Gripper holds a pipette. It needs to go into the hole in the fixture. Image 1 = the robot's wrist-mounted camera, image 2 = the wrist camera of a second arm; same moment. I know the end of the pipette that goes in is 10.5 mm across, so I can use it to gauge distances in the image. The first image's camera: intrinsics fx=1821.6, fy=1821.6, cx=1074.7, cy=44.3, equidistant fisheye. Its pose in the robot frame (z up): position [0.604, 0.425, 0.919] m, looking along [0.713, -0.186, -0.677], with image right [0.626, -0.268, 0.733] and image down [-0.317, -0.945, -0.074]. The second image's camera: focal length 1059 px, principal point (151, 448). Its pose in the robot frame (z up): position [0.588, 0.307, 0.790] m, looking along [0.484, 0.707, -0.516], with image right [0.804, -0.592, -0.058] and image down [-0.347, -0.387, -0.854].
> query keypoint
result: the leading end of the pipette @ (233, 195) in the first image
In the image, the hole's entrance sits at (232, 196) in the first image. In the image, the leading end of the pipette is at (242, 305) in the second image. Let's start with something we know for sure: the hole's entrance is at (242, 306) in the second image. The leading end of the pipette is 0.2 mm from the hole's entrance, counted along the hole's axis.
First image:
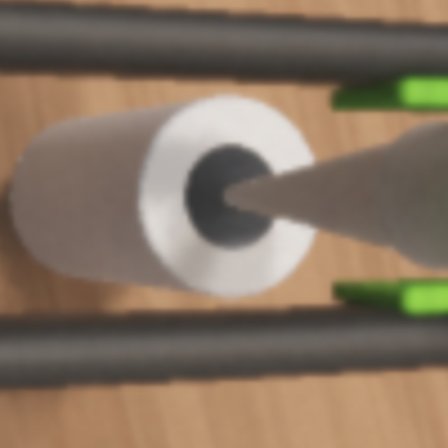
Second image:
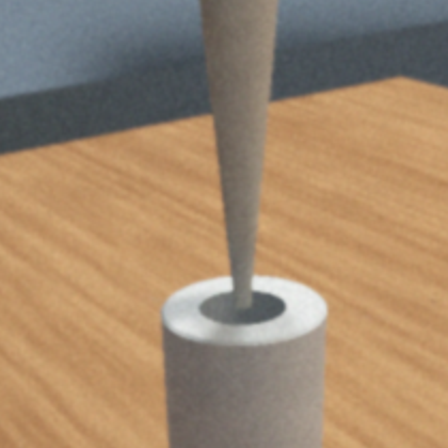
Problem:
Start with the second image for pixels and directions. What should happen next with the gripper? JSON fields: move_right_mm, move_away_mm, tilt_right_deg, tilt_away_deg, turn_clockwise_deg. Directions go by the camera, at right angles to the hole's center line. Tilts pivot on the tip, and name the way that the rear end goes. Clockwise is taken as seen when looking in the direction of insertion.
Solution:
{"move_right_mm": 0.0, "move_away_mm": -0.1, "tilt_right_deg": 0, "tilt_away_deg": 0, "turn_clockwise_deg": 0}
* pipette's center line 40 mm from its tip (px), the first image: (396, 195)
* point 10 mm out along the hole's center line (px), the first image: (267, 196)
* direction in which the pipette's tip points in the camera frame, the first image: [-0.73, 0.07, 0.68]
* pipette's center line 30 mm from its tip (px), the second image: (239, 56)
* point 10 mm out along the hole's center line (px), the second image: (241, 230)
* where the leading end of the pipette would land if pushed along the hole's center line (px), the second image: (242, 306)
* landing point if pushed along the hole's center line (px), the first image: (232, 195)
